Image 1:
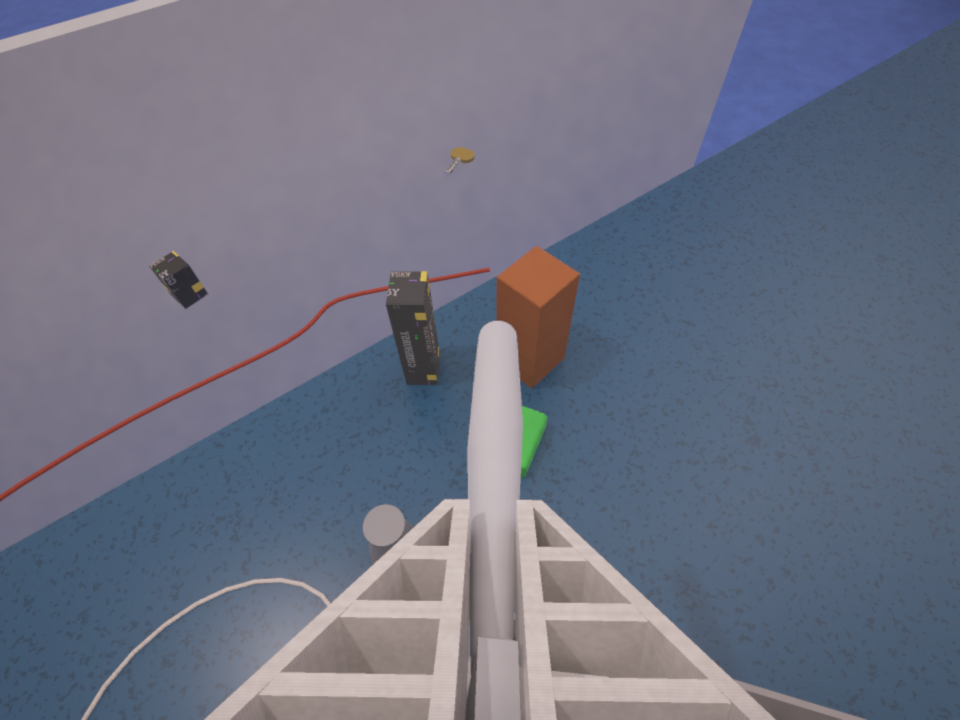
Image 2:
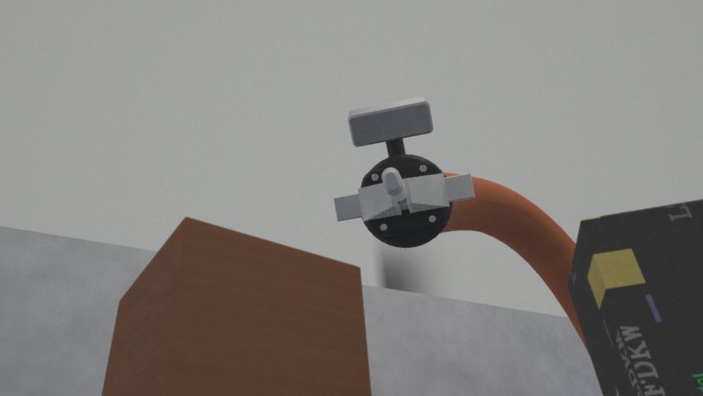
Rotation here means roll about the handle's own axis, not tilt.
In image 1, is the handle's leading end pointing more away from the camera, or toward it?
away
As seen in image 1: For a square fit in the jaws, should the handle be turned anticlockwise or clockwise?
anticlockwise
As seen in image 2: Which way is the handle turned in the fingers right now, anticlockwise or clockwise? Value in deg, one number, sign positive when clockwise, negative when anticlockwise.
-7.4
